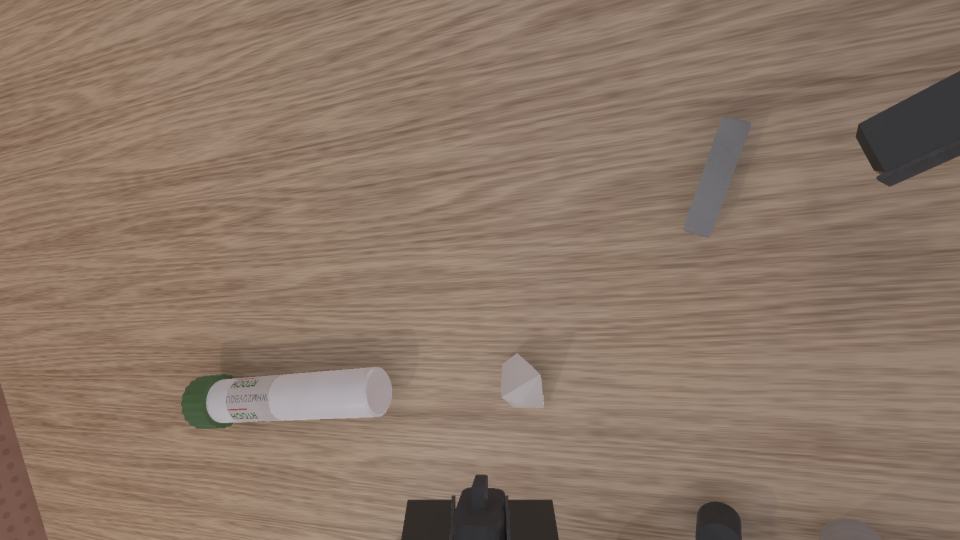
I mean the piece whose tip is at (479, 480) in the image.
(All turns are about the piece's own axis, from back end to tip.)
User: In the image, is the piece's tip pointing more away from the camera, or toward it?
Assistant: toward
